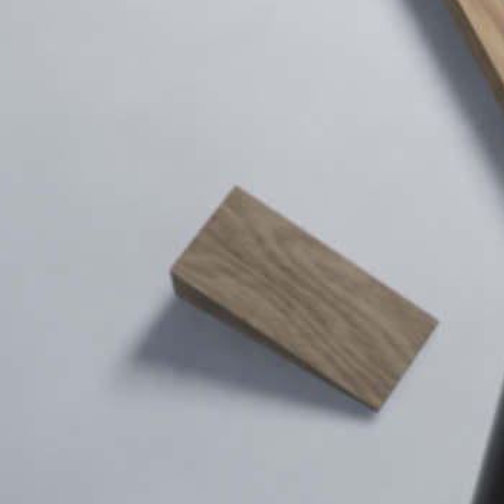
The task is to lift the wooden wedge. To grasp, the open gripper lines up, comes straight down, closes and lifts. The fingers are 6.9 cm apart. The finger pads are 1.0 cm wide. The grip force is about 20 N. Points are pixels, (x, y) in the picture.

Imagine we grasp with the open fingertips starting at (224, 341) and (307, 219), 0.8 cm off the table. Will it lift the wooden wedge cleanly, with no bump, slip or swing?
Yes
